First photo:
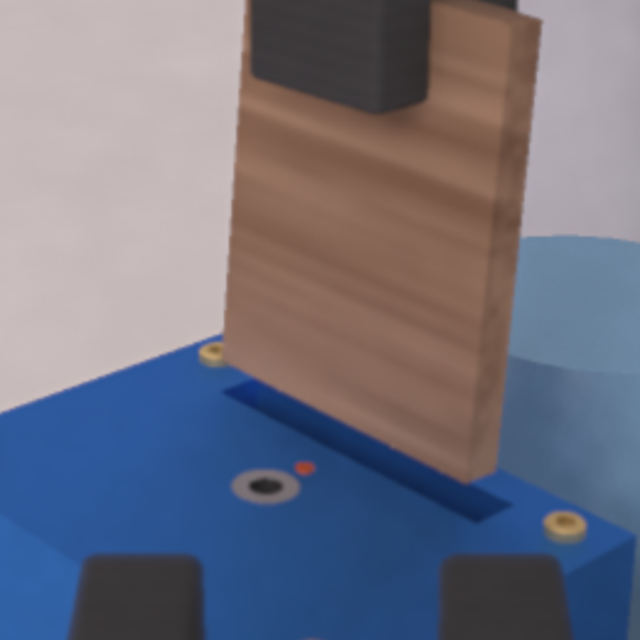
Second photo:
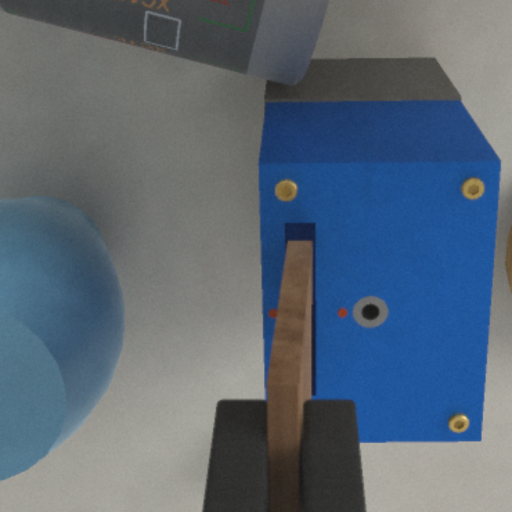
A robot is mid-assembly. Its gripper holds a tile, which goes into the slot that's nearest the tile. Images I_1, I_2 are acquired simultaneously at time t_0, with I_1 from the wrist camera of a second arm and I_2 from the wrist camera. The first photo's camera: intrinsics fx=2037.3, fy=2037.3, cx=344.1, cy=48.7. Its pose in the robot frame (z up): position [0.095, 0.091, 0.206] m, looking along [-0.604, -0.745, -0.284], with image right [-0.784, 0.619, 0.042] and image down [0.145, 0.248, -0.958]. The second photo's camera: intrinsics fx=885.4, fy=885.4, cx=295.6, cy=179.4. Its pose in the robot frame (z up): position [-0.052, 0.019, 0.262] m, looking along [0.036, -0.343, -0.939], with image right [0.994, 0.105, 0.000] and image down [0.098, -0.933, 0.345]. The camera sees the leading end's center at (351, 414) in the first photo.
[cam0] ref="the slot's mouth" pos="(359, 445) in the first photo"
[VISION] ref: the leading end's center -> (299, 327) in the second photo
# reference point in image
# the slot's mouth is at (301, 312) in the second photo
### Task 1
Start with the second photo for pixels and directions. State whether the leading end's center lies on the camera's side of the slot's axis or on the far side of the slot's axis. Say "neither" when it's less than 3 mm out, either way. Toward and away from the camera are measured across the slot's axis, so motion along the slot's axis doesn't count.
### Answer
neither

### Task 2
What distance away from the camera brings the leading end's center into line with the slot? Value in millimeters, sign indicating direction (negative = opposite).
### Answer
-2

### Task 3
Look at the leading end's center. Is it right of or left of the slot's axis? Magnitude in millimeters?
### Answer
0 mm

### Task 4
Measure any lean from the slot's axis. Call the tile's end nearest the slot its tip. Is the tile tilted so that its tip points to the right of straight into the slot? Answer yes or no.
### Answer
yes

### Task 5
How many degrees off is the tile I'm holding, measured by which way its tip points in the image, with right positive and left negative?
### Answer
3°
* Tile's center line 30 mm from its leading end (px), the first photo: (372, 167)
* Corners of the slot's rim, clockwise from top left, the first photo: (219, 391), (257, 377), (514, 505), (476, 524)
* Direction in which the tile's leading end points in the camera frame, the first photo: [-0.08, 0.97, 0.25]
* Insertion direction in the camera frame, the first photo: [-0.04, 0.96, 0.28]
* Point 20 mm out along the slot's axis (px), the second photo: (301, 363)
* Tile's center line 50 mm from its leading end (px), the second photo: (284, 487)
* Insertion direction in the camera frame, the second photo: [0.00, -0.34, 0.94]
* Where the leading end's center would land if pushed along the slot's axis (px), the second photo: (299, 320)
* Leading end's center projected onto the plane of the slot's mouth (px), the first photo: (350, 439)
